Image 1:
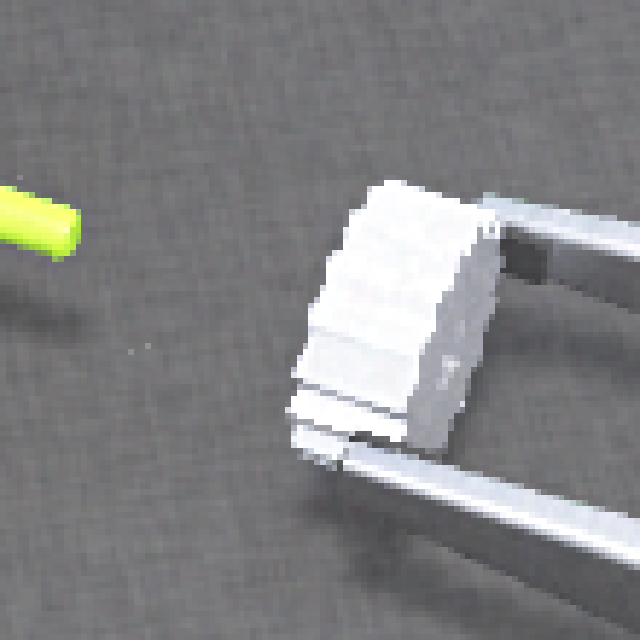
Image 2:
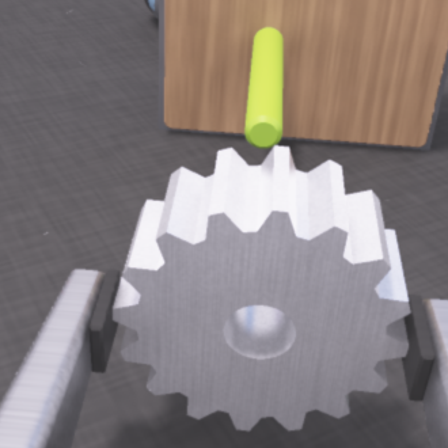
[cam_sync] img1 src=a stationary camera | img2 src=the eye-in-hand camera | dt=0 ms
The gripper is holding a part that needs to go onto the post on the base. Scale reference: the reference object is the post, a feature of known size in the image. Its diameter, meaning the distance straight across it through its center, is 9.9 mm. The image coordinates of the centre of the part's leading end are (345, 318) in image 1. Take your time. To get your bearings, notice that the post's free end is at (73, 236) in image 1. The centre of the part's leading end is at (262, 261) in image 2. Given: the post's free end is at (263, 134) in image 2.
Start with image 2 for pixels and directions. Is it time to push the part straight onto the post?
Not yet. Shift the part 1.3 mm left. Then slide it straight on.
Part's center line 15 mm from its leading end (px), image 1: (421, 343)
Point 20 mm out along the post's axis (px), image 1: (169, 267)
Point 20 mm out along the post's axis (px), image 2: (261, 173)
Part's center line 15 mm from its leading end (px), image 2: (260, 310)
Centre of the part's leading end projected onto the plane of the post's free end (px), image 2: (268, 134)
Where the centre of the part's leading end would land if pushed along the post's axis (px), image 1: (76, 231)
